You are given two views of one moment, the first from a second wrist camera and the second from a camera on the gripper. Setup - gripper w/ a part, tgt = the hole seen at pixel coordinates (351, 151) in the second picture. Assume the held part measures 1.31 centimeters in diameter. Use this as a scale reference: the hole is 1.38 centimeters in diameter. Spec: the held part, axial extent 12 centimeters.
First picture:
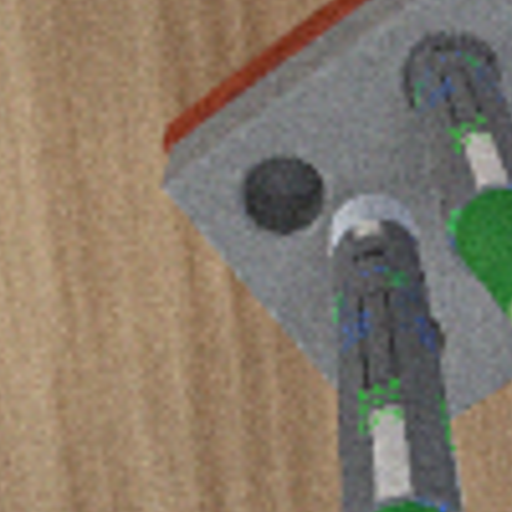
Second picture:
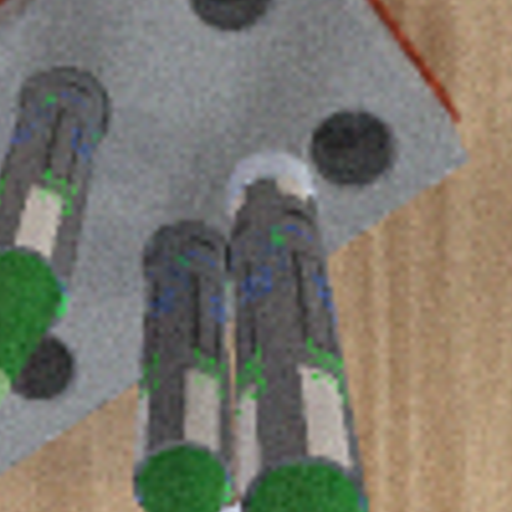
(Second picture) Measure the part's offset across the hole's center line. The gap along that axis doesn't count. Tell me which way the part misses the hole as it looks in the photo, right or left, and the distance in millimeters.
Left, 14 millimeters

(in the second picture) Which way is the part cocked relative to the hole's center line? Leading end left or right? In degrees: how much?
0°
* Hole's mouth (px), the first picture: (284, 197)
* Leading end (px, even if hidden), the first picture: (373, 231)
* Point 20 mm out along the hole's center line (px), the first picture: (282, 242)
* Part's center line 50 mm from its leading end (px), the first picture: (388, 376)
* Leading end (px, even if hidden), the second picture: (270, 188)
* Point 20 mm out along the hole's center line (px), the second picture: (362, 195)
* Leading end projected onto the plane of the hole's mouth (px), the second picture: (266, 151)
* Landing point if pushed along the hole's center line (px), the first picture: (369, 195)

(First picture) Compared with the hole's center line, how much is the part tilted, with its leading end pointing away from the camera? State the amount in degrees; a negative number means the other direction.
0
